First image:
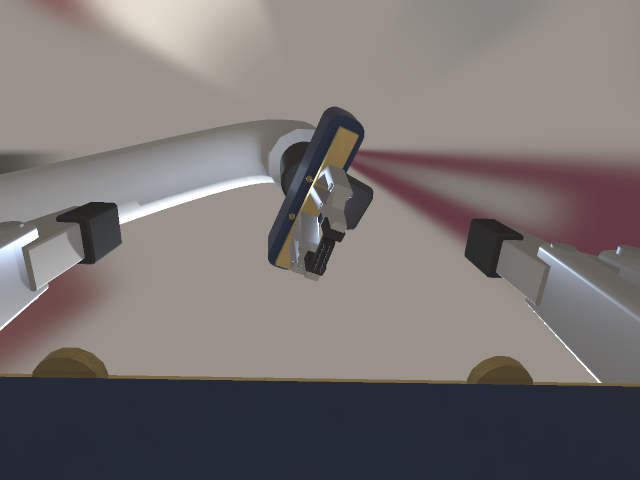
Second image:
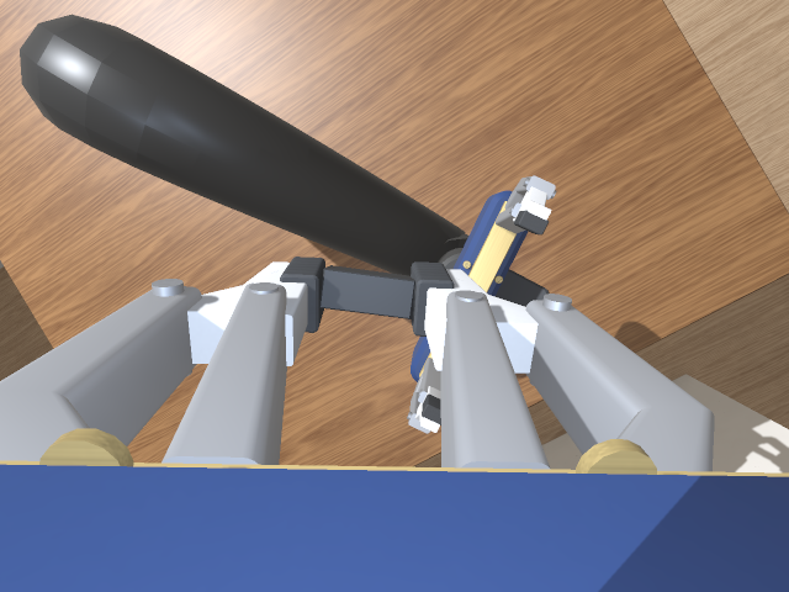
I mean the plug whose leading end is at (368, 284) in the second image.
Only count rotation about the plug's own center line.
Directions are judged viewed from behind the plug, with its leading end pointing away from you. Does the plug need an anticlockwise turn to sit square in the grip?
Yes
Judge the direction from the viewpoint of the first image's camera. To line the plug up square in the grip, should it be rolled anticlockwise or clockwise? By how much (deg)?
Clockwise, 5°
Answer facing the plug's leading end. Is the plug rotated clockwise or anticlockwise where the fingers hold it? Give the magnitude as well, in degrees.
Anticlockwise, 5°
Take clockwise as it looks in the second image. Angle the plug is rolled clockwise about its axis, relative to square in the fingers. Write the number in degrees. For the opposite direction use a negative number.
5
